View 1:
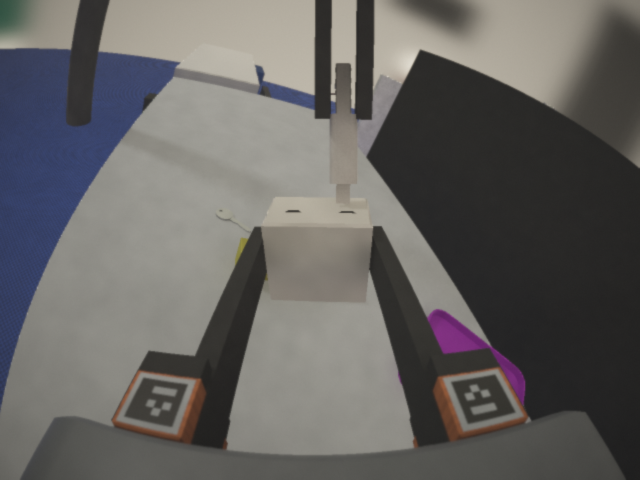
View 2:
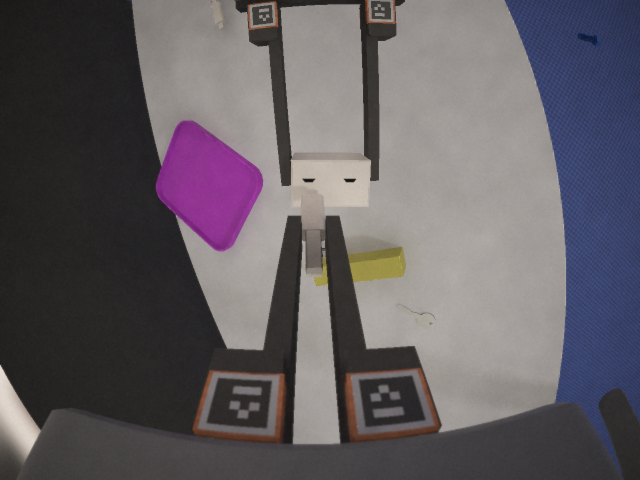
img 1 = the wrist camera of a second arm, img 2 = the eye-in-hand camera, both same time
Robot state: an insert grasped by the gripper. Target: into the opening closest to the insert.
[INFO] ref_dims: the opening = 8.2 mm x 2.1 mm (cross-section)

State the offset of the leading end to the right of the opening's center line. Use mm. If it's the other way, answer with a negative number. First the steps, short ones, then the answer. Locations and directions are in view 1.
Leading end at (343, 203), opening at (347, 211)
Gap along the axis ≈ 1.4 mm
Pushed straight in, it lands at (343, 206)
Its miss has a component of 4.4 px left
Scale that way ≈ 2.0 px/mm
Offset = 4.4 / 2.0 = 2.2 mm
=> -2.2
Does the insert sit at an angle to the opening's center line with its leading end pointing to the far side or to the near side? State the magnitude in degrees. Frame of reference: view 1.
18° to the near side
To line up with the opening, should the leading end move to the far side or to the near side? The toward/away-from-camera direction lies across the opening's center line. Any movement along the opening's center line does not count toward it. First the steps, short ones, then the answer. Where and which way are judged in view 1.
Leading end at (343, 203), opening at (347, 211)
Gap along the axis ≈ 1.4 mm
Pushed straight in, it lands at (343, 206)
Its miss has a component of 5.8 px to the far side
Scale that way ≈ 0.88 px/mm
Offset = 5.8 / 0.88 = 6.6 mm
=> Near side
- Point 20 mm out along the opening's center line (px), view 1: (348, 173)
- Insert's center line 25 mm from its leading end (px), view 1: (343, 154)
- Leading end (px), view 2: (311, 191)
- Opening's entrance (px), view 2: (308, 180)
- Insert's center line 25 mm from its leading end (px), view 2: (312, 213)
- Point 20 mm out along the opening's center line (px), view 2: (308, 187)
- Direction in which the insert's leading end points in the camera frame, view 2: [-0.05, -0.64, 0.76]
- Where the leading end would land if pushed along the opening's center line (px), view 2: (311, 190)
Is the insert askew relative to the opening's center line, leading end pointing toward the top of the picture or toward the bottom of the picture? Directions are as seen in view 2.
Up
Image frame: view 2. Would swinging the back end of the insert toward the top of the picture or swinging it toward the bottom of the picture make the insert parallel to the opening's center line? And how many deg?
18° up
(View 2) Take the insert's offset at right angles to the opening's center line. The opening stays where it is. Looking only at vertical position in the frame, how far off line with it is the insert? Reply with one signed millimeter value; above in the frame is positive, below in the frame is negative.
-6.7 mm
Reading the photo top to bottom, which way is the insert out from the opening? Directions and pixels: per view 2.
Toward the bottom
